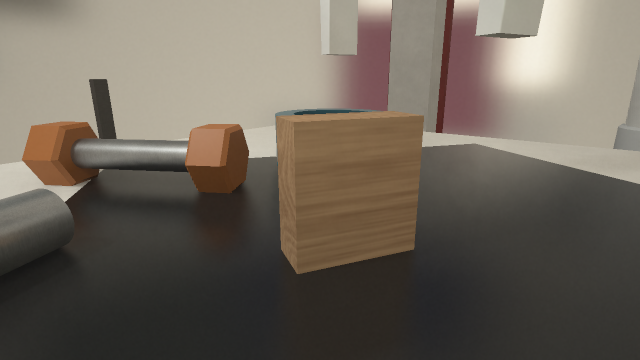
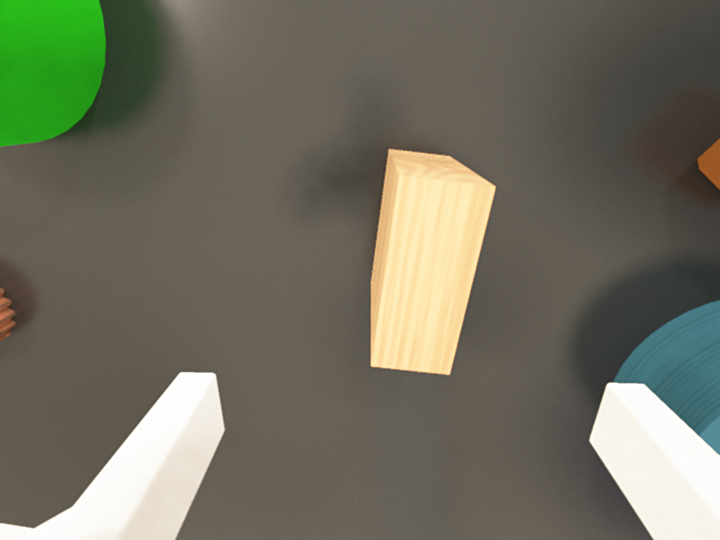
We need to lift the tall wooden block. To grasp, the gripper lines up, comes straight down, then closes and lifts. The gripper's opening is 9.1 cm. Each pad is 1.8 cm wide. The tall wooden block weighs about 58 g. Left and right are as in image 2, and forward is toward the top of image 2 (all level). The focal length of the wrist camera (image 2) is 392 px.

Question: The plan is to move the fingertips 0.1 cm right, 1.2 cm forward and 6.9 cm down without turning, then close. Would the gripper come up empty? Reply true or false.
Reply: false

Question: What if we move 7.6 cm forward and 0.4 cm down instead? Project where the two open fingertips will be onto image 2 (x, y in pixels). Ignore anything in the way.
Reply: (168, 48) and (689, 51)

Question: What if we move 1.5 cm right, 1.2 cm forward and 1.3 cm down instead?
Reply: (289, 334) and (643, 342)
